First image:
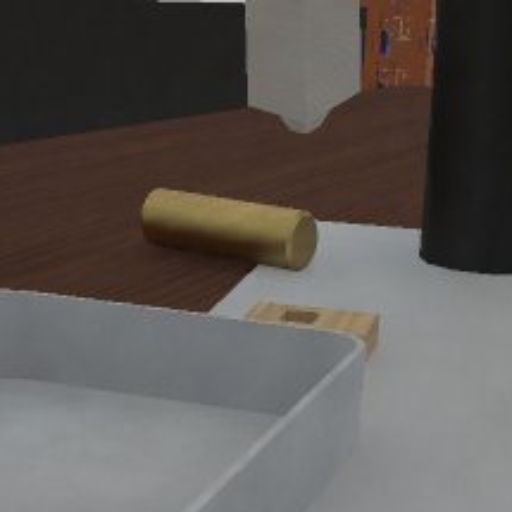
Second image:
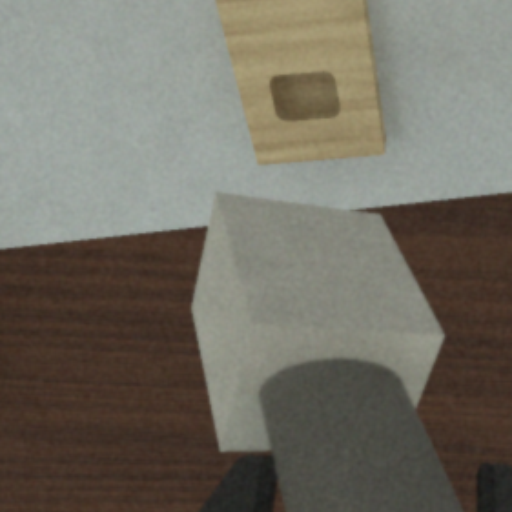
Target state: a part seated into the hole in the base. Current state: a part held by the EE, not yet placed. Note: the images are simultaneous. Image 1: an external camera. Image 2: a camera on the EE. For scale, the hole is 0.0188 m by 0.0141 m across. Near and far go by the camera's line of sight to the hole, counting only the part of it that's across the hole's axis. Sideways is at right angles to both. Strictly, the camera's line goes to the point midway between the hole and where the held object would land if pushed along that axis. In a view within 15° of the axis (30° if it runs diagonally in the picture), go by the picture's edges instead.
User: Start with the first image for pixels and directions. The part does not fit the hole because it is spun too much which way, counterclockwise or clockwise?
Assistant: clockwise
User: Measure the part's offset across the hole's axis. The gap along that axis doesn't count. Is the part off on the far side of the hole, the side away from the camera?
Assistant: No
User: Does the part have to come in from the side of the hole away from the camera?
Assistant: No
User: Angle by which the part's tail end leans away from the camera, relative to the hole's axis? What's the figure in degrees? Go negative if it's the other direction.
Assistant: -19
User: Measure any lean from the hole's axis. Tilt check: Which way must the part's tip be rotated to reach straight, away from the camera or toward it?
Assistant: The tip must be rotated 19° toward the camera.
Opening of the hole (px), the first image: (299, 316)
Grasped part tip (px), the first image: (305, 126)
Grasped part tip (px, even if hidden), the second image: (277, 234)
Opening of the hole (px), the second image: (305, 96)
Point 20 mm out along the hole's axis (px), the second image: (295, 127)
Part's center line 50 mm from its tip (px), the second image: (333, 388)
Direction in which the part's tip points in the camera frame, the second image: [-0.36, -0.54, 0.76]
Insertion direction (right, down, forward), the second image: [-0.03, -0.60, 0.80]
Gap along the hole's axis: 70.3 mm
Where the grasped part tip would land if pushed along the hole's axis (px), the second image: (315, 99)
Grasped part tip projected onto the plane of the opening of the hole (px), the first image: (295, 318)
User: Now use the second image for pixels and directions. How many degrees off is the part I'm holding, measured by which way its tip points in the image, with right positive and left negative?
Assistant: -17°
